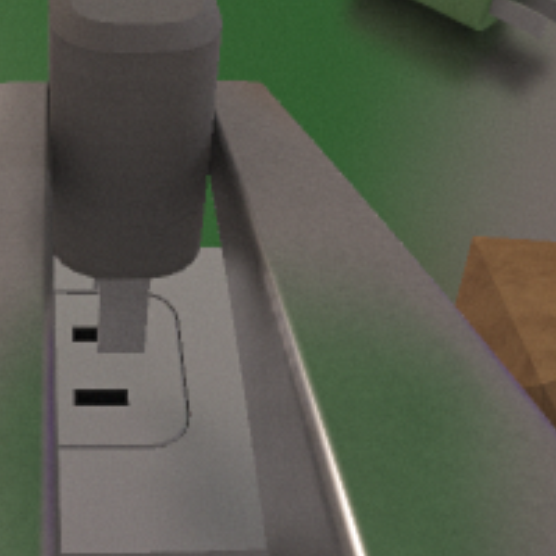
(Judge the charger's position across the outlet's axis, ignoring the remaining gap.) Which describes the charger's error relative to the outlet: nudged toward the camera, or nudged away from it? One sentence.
It's nudged toward the camera.
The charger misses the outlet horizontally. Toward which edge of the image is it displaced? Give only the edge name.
right
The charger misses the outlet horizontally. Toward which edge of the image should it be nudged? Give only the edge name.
left
